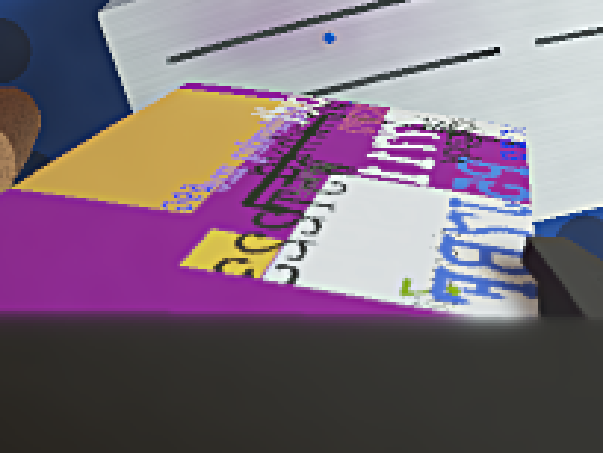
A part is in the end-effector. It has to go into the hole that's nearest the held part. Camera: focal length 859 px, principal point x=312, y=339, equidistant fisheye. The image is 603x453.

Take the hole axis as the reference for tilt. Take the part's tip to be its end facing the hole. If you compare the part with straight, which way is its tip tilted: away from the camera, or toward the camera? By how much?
Away from the camera, 7.3 degrees
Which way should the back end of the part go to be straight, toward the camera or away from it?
Away from the camera, by 7.3°.
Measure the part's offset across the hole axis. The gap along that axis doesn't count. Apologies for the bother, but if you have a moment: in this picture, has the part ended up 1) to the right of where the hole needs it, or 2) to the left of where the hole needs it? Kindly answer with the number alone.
1
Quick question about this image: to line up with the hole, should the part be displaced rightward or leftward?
It should be displaced leftward.
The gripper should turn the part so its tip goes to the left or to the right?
So the tip goes to the left.
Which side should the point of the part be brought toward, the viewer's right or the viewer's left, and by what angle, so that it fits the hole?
The viewer's left, 11.7°
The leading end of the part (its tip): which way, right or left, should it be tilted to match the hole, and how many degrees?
Left, 11.7°
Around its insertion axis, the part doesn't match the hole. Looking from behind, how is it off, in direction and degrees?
Clockwise by 19.5°
